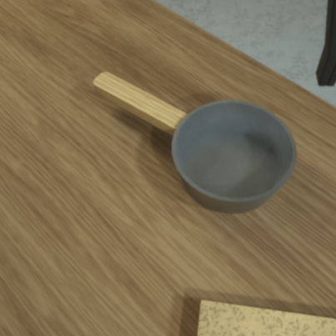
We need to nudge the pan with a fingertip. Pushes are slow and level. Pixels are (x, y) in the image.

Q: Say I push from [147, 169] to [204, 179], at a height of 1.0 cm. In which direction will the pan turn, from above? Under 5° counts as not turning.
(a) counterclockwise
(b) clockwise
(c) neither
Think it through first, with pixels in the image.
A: In the image, it goes mostly right.
The center of mass is at [221, 155].
The push's line passes below the center of mass.
Pushing right, below the center of mass, turns it counterclockwise.
Answer: a
